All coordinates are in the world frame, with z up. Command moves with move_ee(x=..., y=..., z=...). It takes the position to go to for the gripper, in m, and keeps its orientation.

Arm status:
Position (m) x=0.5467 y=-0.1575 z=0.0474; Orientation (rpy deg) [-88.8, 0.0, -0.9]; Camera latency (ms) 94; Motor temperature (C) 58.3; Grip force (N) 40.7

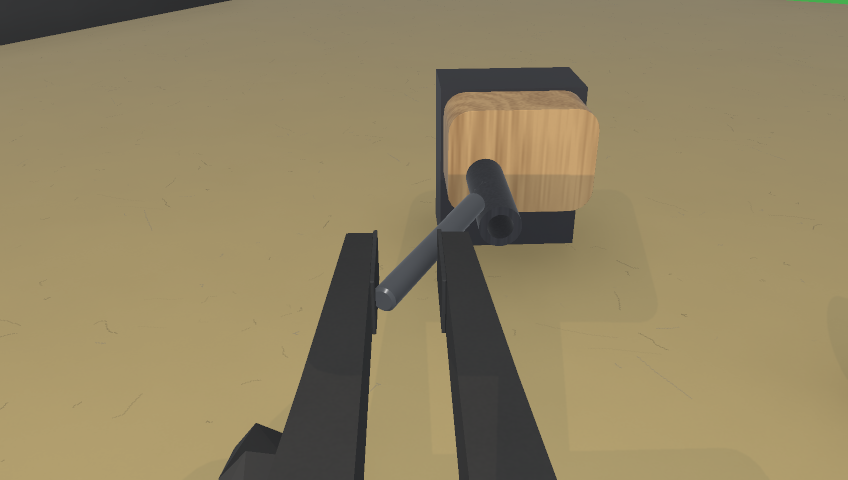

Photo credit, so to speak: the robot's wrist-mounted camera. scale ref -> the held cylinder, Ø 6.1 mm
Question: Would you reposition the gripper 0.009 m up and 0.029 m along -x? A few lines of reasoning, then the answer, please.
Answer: Now at x=0.5467 y=-0.1575 z=0.0474
Move by x=-0.0290 y=0.0000 z=0.0090
x: 0.5467 - 0.0290 = 0.5177
y: -0.1575 + 0.0000 = -0.1575
z: 0.0474 + 0.0090 = 0.0564
Answer: move_ee(x=0.5177, y=-0.1575, z=0.0564)
